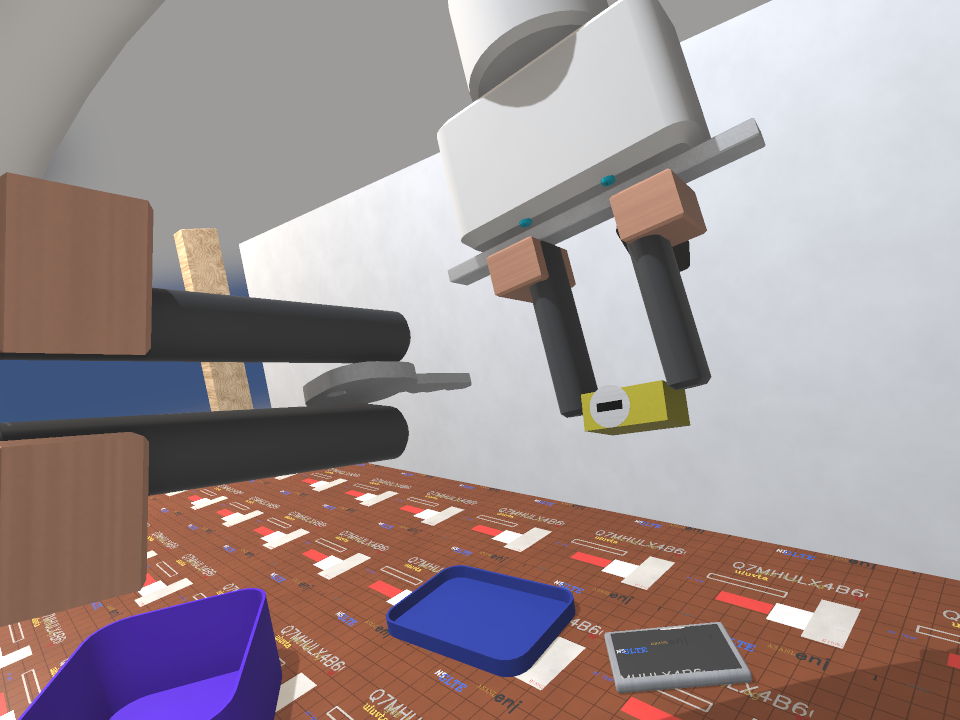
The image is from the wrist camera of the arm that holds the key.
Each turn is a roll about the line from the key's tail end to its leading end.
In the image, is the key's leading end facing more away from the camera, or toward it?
Away

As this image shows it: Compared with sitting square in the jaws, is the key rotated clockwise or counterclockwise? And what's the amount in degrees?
Counterclockwise, 20 degrees

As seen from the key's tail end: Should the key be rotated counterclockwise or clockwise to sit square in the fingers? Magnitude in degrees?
Clockwise, 20 degrees
